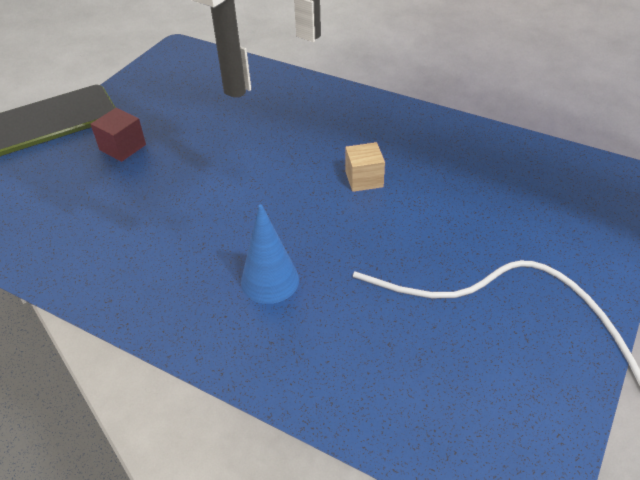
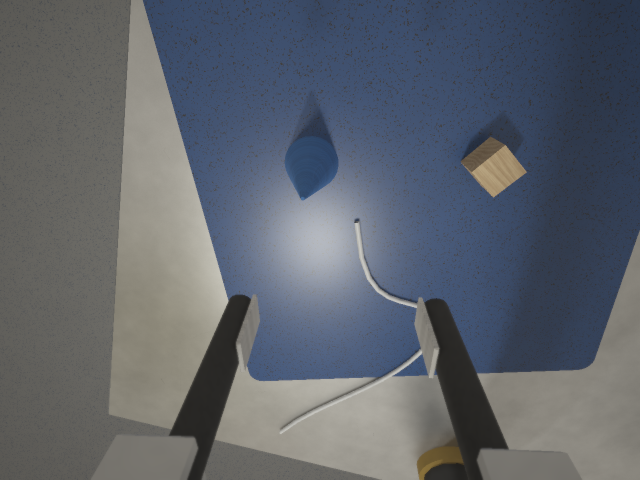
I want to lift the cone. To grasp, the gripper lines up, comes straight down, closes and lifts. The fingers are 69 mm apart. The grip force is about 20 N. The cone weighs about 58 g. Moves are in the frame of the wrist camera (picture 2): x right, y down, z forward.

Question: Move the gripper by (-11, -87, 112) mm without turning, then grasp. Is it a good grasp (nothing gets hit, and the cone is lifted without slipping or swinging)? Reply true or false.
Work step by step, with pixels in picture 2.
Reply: Open fingertips: (270, 164) and (361, 164)
Their height above the table: 66 mm
Way in: clear.
Between the pads: nothing. They close 3 mm to the side of it.
Answer: false

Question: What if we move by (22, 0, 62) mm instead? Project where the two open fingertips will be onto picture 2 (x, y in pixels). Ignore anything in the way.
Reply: (311, 288) and (424, 290)

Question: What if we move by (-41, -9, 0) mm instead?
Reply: (166, 287) and (321, 290)

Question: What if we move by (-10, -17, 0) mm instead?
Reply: (237, 268) and (394, 271)

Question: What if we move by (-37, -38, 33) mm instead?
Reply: (200, 224) and (329, 226)

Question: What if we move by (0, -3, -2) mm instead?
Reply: (257, 302) and (417, 305)

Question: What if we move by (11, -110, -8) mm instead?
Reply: (281, 50) and (448, 48)

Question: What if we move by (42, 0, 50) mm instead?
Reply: (345, 291) and (465, 293)

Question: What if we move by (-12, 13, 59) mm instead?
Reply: (255, 310) and (369, 312)
